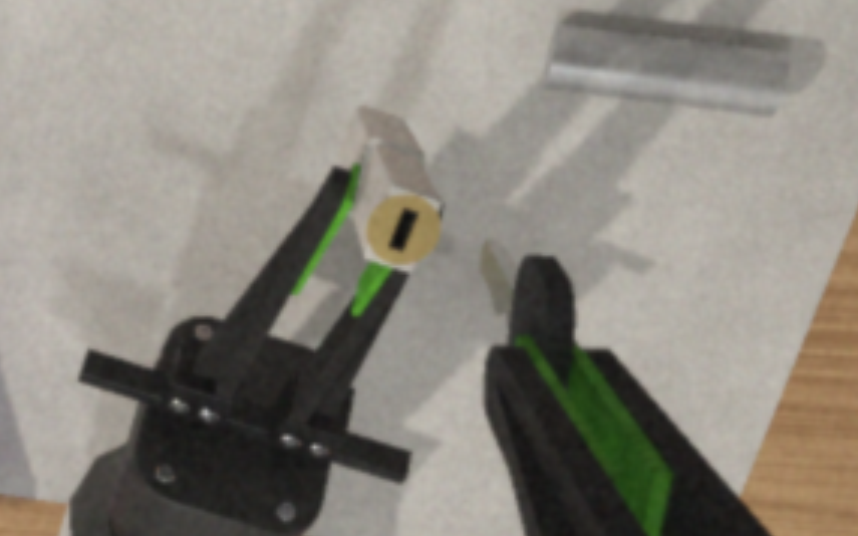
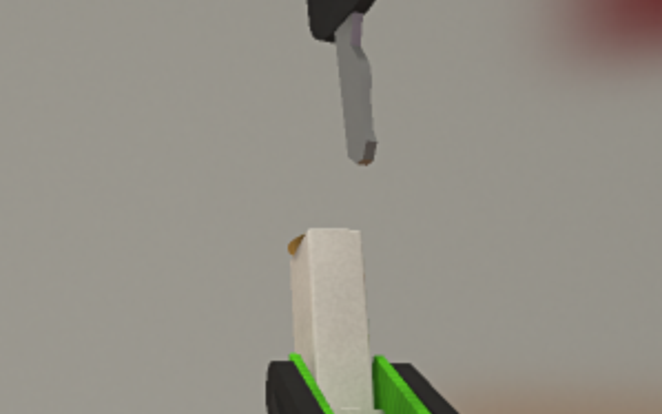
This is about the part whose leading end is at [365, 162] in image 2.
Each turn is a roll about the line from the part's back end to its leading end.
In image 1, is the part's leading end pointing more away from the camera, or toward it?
away

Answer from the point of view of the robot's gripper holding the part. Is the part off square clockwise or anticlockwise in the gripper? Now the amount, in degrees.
0.0 degrees

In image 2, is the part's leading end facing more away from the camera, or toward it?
toward
